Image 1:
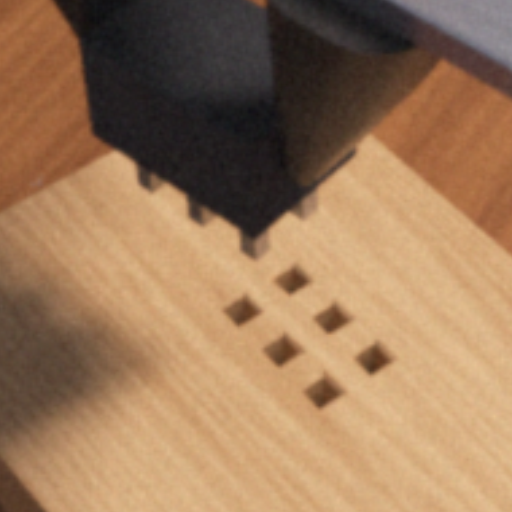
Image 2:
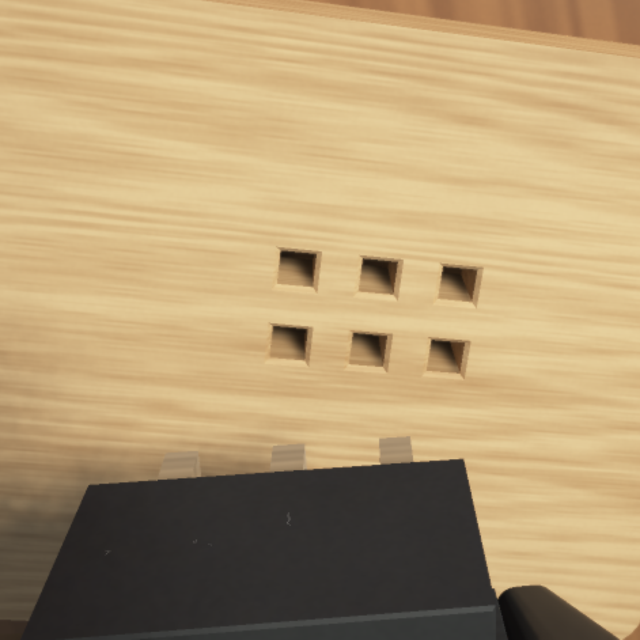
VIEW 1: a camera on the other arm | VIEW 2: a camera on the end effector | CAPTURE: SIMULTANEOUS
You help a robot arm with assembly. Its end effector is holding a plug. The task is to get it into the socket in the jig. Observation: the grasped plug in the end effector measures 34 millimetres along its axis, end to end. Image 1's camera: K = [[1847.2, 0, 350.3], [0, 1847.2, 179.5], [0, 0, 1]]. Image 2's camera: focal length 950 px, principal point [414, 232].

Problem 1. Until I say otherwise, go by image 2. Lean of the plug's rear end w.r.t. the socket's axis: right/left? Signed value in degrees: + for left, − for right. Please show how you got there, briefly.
Leading end at [294, 503]
20 mm back along its center line: [283, 626]
If it were straight, that would be at [289, 625]
The difference has a component of 5.1 px left
At about 10.51 px/mm, that's 5.1 / 10.51 = 0.5 mm
Its rear end leans asin(0.5 / 20) = 1° that way, so its leading end points right
Answer: 1
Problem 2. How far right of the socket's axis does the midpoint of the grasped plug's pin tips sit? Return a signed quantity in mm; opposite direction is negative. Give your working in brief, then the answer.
Leading end at [294, 503], socket at [373, 315]
Gap along the axis ≈ 35.0 mm
Pushed straight in, it lands at [299, 366]
Its miss has a component of 75.4 px left
Scale that way ≈ 6.69 px/mm
Offset = 75.4 / 6.69 = 11.3 mm
Answer: -11.3
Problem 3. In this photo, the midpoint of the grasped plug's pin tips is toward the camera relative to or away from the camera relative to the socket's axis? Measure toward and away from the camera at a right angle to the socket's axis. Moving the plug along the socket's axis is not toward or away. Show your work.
Image 2: leading end at [294, 503], socket at [373, 315]
Image 1: leading end at [227, 197], socket at [305, 333]
Let g be the gap along the axis, d the offset away from image 2's camera, and s the offset to the right in image 2
s ≈ -11.3 mm
In image 2 it looks 20.2 mm out along the axis: 0.4 g + 0.91 d + 0.09 s = 20.2
In image 1 it looks 23.2 mm out along the axis: 0.62 g - 0.58 d - 0.53 s = 23.2
Solving: g = 35.1 mm, d = 7.9 mm
Answer: away
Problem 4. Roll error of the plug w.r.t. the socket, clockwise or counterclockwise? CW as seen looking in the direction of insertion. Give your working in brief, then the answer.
Across its leading end, its midline runs from [173, 511] to [412, 494]
Matched to the socket, that would run from [173, 493] to [411, 512]
So it's rolled about 10° counterclockwise
Answer: counterclockwise
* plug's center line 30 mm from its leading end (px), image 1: [217, 68]
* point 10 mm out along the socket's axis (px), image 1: [305, 298]
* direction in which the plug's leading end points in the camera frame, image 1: [0.00, 0.69, 0.72]
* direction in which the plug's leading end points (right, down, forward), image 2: [-0.07, -0.32, 0.94]
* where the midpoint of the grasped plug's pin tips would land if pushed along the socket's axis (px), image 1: [232, 325]
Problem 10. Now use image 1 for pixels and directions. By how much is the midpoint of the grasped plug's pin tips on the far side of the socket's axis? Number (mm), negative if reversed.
2.3
